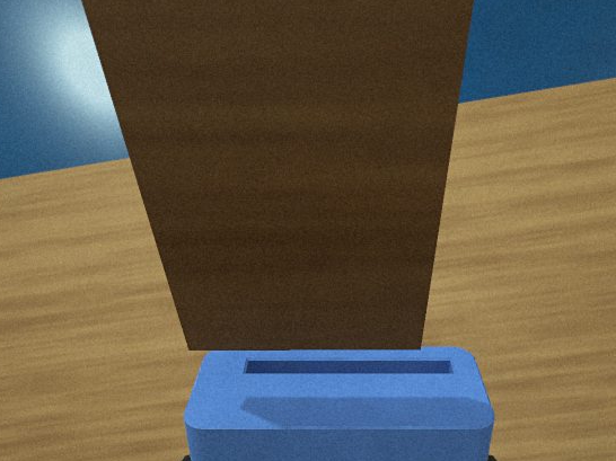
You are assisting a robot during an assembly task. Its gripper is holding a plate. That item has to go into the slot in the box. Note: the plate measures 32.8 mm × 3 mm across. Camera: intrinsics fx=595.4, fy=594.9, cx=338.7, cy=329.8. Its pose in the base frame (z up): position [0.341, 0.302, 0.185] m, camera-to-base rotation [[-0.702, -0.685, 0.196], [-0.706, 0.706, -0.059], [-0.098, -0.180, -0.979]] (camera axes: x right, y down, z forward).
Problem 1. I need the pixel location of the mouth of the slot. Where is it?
(349,365)
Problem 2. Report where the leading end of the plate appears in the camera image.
(305,342)
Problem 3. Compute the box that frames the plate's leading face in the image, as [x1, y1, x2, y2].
[189, 334, 420, 351]
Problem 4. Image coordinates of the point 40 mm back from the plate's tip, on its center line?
(284,66)
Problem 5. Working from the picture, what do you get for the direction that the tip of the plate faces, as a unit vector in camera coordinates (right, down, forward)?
[0.01, 0.66, 0.75]
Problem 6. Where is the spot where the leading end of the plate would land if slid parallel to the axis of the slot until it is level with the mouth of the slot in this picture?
(307,397)
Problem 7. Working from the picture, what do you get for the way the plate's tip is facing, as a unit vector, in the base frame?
[-0.31, 0.42, -0.85]
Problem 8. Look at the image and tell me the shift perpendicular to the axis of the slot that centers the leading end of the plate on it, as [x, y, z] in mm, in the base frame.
[-0.1, -8.2, -7.1]
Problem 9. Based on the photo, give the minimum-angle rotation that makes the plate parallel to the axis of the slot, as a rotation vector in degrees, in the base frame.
[12, 12, 1]
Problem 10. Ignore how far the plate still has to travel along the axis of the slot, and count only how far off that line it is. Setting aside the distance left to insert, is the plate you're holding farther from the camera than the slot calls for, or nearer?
Nearer
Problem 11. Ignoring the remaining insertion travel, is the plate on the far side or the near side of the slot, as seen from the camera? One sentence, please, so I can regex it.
It is on the near side.
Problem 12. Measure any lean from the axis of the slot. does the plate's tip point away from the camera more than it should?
yes
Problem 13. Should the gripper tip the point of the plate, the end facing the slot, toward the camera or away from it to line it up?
Toward the camera
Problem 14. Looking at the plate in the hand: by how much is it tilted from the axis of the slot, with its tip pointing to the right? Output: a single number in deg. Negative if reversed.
0.7
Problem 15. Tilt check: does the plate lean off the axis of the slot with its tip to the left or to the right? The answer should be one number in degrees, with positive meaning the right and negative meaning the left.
0.7
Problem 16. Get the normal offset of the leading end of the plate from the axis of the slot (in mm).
10.9 mm
